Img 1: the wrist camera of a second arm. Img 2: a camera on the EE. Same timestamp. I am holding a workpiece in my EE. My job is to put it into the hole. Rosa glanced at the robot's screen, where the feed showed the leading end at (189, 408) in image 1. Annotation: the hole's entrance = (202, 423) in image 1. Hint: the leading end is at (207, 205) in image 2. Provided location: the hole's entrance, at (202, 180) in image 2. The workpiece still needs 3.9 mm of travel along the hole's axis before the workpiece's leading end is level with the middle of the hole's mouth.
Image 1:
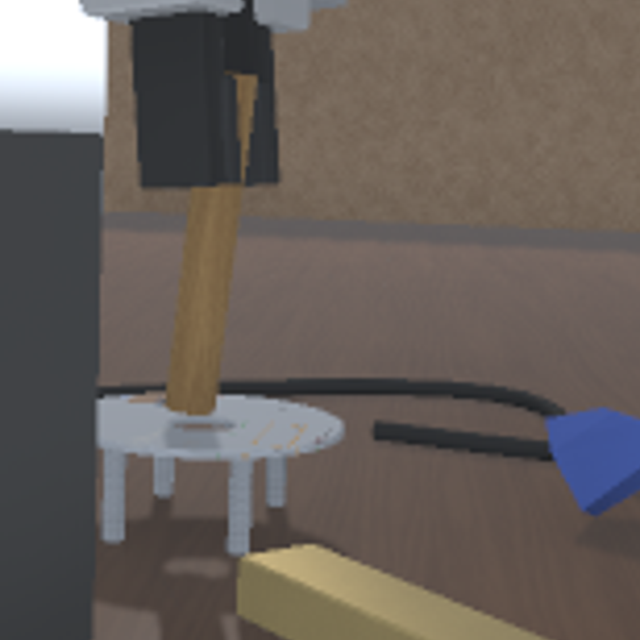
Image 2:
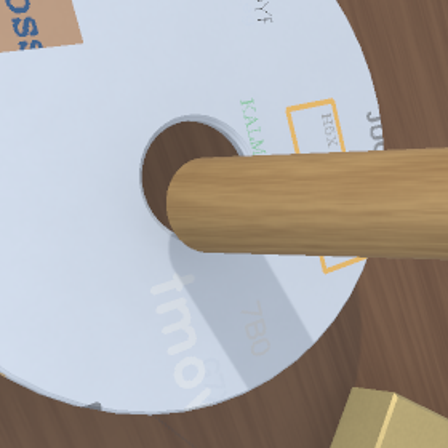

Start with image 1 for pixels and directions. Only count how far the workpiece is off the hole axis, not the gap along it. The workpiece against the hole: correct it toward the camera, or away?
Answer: away

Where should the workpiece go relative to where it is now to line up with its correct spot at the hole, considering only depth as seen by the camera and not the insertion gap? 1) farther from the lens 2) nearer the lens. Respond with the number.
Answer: 1

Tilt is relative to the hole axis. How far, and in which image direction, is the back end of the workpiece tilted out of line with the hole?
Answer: 5.2° to the right

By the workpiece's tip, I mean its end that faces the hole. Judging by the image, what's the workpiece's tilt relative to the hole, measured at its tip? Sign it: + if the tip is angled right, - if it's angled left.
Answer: -5.2°

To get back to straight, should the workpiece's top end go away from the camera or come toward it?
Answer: Away

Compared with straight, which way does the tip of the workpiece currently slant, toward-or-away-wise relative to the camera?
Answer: Away from the camera

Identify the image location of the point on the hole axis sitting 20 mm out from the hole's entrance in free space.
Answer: (205, 338)

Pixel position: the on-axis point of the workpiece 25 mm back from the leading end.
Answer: (202, 302)

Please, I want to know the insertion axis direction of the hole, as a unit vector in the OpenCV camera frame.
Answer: [-0.03, 0.99, 0.15]

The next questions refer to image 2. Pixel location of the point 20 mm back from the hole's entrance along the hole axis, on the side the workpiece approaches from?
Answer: (301, 174)

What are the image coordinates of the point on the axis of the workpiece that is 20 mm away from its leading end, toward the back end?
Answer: (326, 204)

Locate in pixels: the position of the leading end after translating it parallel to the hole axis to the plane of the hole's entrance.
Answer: (189, 205)

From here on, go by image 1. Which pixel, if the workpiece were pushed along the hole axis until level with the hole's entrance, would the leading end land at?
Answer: (189, 424)
